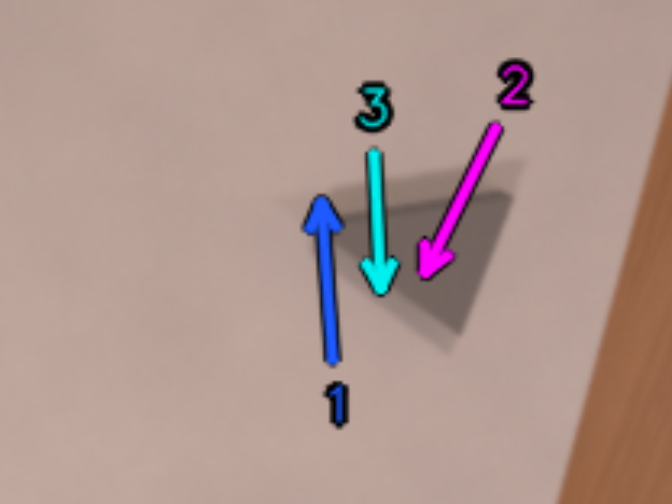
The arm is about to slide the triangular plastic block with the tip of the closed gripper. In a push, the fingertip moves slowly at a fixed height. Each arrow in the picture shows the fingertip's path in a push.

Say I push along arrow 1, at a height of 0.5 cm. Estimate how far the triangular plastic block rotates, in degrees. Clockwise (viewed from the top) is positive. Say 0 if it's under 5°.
21
